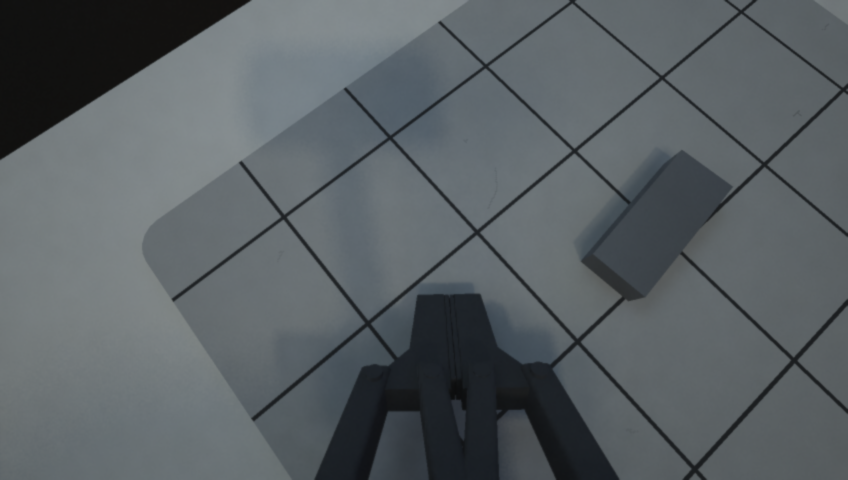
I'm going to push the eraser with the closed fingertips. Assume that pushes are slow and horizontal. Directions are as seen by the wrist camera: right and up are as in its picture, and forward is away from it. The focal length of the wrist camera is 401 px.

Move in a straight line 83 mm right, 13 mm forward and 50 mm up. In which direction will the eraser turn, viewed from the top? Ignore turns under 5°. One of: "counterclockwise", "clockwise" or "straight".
clockwise

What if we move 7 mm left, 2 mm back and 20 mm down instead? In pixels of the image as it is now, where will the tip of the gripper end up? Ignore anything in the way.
(428, 365)

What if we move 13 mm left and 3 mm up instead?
(411, 296)
